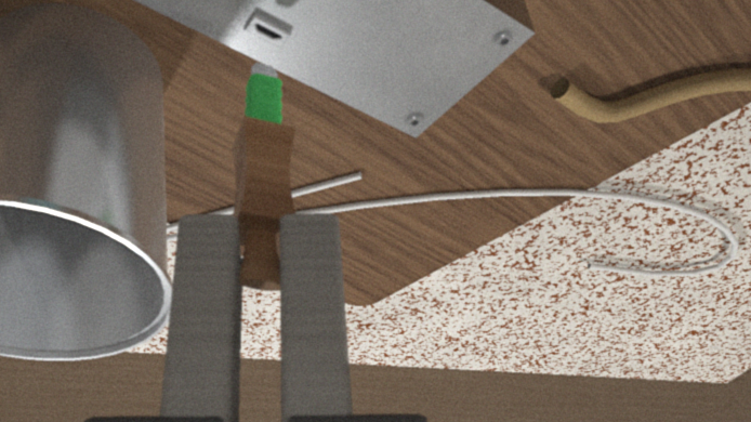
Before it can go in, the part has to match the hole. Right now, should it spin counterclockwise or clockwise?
clockwise
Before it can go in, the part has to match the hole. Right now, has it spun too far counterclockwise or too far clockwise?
counterclockwise
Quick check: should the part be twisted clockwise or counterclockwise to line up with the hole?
clockwise
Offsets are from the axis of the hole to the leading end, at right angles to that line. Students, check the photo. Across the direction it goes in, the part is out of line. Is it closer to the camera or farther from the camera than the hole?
Farther
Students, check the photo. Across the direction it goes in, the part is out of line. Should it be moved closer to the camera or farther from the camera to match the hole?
Closer
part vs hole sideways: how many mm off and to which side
0.7 mm, left
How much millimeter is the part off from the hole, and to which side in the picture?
0.7 mm to the left
